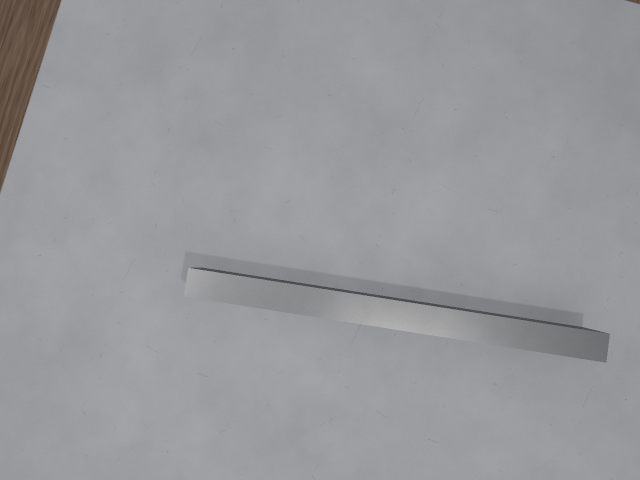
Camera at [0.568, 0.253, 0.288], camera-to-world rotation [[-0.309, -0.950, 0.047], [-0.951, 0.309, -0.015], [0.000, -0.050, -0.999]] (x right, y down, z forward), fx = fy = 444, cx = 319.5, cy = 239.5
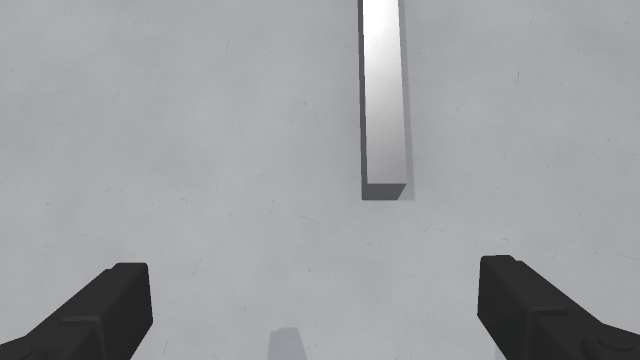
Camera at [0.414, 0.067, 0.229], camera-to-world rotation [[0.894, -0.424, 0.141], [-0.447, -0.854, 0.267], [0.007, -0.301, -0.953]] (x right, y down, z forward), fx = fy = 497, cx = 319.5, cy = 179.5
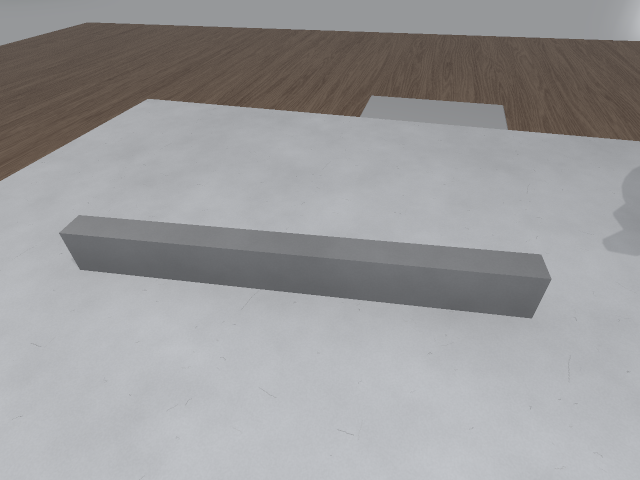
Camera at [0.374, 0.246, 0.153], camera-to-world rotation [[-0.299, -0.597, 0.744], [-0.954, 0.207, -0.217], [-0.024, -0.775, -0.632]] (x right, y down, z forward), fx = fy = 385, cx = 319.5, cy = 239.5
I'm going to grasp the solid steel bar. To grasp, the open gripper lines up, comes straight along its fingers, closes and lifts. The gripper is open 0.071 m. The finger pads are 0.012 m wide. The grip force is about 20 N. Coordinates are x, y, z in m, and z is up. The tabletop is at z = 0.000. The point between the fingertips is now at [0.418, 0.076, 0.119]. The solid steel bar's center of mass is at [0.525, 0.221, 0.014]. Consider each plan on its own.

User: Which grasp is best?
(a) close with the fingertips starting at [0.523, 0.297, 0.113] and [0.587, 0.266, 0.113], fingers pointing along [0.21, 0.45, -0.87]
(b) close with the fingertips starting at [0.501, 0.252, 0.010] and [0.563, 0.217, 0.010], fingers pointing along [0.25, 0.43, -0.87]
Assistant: (b)

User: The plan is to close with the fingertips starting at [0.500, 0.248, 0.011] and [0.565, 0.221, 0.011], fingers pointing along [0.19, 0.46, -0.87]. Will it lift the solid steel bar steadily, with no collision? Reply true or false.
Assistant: true

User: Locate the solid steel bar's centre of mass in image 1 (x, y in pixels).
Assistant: [392, 312]

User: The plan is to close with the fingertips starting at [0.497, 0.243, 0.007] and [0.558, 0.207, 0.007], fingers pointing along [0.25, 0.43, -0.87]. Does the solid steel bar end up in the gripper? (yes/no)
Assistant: yes

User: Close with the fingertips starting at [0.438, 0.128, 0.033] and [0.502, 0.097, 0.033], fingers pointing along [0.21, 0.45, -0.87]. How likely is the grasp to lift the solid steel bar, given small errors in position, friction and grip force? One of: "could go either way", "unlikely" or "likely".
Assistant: unlikely

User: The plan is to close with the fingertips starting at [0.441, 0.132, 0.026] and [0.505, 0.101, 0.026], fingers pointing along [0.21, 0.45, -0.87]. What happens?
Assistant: It swings in the fingers, since they grip too far from its center of mass.

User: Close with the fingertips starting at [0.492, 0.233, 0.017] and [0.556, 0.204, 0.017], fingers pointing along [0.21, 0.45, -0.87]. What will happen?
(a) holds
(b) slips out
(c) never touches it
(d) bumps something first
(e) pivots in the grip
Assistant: a

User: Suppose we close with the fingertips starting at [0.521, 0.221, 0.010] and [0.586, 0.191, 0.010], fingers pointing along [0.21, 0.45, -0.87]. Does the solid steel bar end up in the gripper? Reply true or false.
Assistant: false

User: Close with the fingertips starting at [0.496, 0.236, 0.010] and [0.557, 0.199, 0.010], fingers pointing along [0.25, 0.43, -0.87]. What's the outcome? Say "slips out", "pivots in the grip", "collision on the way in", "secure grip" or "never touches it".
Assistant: secure grip

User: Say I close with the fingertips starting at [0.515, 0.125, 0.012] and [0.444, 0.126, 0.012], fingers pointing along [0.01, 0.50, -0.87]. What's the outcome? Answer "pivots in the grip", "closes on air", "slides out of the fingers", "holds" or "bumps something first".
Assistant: pivots in the grip

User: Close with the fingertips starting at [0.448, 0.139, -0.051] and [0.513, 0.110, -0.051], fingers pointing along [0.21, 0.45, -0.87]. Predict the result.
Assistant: A finger hits the table on the way in.
